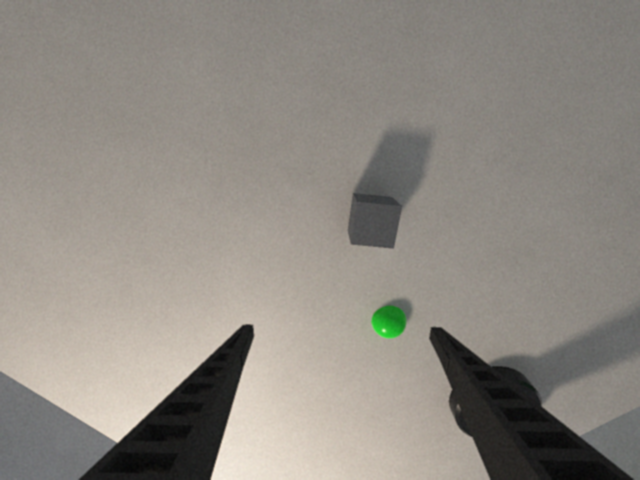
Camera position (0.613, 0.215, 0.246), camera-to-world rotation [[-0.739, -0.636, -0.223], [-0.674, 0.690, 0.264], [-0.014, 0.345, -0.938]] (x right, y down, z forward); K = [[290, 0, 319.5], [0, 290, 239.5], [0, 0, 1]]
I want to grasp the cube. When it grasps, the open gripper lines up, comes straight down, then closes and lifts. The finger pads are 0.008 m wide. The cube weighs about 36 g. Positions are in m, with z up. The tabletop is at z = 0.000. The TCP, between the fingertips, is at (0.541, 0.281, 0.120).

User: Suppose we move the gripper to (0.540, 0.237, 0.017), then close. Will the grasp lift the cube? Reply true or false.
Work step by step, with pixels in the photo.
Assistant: Open fingertips: (316, 217) and (428, 218)
Their height above the table: 0.017 m
Way in: clear.
The fingers overlap it by 0.017 m from their tips.
Width at the pads: 0.034 m
Once gripped, the pads press on it about 5° from head-on.
Weight: about 36 g
Center of mass: (372, 219), 0.001 m horizontally from the middle of where it's gripped
The pads can hold that.
Answer: true

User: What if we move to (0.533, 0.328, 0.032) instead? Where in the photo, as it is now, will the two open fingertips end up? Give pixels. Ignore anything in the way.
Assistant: (250, 303) and (357, 304)

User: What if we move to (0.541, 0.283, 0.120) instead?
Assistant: (251, 333) and (426, 335)

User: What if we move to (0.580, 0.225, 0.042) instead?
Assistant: (284, 178) and (416, 179)

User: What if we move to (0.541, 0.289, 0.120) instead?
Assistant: (244, 339) and (417, 342)
